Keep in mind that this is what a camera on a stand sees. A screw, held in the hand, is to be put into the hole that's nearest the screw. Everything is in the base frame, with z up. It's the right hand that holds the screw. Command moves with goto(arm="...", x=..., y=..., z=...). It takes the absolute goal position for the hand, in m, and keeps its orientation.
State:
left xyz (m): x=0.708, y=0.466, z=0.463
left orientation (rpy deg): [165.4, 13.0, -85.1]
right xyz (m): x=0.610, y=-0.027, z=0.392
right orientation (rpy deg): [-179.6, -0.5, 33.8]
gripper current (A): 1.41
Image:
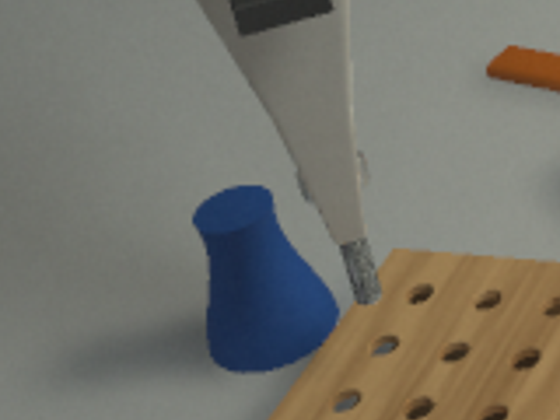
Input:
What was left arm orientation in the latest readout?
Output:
[165.4, 13.0, -85.1]
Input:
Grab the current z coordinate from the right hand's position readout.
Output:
0.392
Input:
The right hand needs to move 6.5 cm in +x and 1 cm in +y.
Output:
goto(arm="right", x=0.675, y=-0.017, z=0.392)
